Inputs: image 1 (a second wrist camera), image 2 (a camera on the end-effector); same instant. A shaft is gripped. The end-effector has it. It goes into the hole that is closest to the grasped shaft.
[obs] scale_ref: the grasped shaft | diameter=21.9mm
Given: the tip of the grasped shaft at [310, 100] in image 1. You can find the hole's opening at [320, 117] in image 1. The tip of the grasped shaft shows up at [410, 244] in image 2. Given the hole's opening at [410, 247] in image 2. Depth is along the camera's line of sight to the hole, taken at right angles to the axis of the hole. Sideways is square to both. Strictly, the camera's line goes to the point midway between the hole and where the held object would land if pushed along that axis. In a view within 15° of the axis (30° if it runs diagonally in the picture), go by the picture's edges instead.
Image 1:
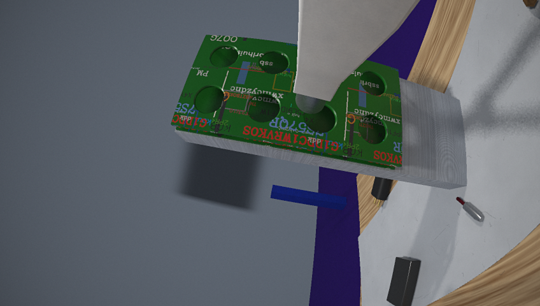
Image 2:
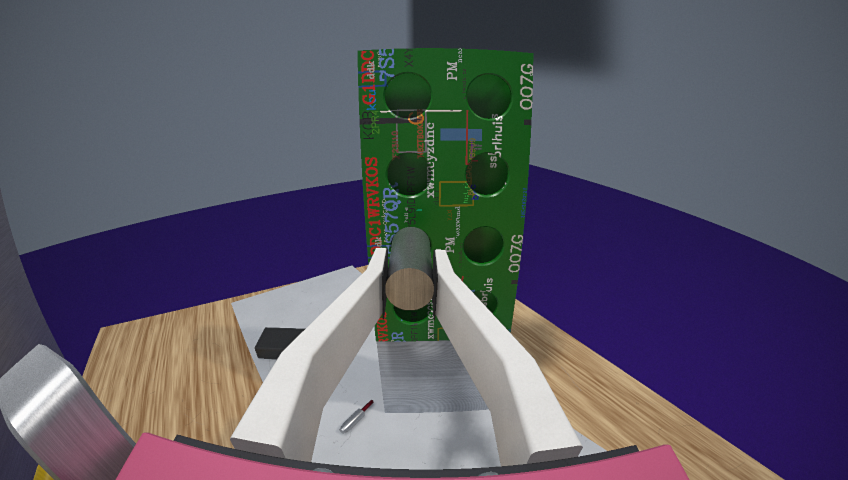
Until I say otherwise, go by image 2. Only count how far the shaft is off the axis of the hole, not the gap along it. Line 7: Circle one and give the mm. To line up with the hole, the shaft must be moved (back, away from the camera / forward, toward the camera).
Back, away from the camera, 12.7 mm

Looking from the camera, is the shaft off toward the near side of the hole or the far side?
Near side

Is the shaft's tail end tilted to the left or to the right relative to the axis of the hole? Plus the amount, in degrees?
0.0 deg

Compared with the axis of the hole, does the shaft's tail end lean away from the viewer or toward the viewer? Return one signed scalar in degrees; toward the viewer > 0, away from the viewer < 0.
0.7
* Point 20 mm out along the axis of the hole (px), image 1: [325, 106]
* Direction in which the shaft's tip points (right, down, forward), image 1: [0.01, 0.26, 0.97]
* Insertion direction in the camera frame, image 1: [0.00, 0.25, 0.97]
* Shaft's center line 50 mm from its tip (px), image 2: [409, 288]
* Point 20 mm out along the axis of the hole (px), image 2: [410, 261]
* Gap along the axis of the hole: 23.7 mm
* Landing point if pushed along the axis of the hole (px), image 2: [411, 229]
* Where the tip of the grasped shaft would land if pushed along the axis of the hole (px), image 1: [305, 113]
